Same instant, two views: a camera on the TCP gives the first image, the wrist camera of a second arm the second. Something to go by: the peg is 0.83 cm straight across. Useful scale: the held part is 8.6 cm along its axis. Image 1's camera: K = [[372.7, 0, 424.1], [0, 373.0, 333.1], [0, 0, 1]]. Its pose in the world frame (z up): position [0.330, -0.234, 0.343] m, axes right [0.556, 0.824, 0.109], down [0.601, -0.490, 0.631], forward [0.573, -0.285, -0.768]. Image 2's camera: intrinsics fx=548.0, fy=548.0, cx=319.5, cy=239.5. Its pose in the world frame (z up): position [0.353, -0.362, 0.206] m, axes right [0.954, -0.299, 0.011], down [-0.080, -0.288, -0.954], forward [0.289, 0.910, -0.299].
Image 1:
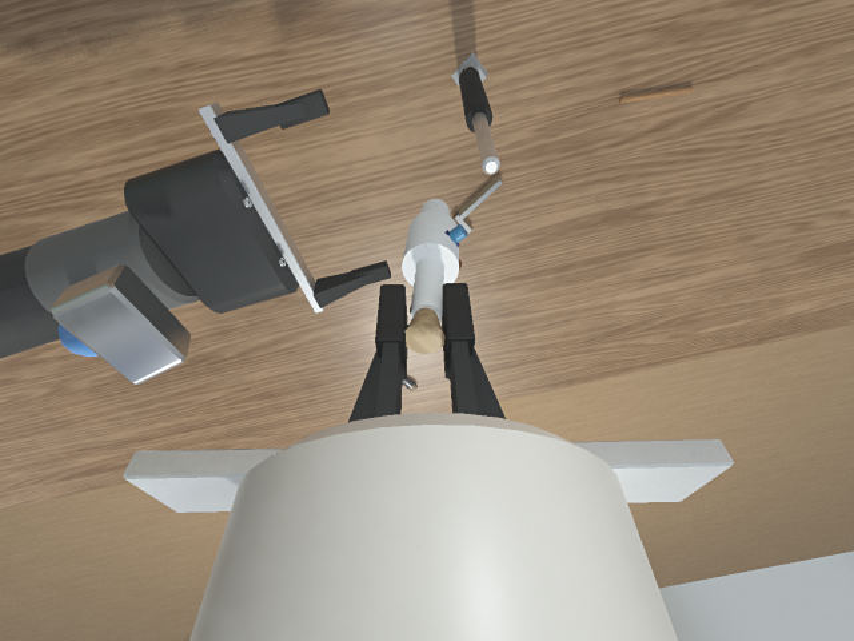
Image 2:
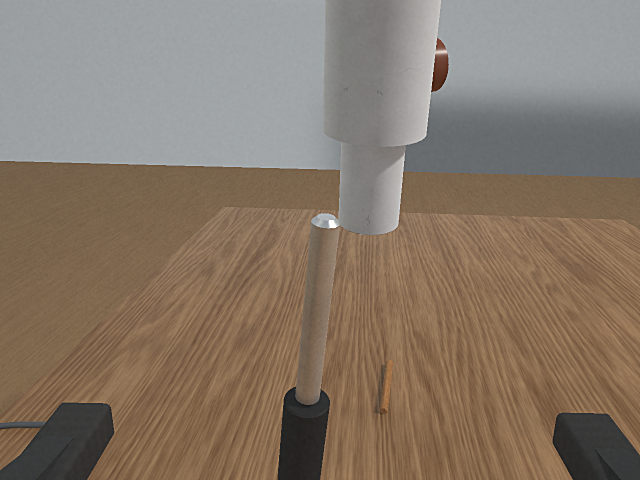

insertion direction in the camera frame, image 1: [0.02, -0.72, 0.69]

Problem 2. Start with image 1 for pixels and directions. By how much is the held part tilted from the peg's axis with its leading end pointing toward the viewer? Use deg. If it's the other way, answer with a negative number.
-4.0

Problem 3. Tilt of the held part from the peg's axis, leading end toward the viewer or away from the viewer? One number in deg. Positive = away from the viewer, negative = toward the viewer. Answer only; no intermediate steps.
+4.0

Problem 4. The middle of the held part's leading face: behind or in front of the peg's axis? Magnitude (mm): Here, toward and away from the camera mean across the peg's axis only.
behind, 11 mm

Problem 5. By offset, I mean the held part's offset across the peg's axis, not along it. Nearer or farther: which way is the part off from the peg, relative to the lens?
Farther
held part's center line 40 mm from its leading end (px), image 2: [380, 34]
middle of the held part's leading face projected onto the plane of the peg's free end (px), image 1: [435, 199]
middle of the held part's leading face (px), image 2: [368, 222]
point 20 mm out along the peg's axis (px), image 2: [333, 148]
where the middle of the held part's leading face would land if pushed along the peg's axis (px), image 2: [361, 270]
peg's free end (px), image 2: [326, 216]
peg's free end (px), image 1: [491, 167]
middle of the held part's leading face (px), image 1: [435, 212]

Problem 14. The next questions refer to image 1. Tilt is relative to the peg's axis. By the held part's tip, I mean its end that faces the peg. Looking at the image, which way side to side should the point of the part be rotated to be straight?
Left
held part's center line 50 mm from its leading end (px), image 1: [430, 271]

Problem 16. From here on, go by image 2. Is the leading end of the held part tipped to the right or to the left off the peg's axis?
right

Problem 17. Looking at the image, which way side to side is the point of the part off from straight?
Right
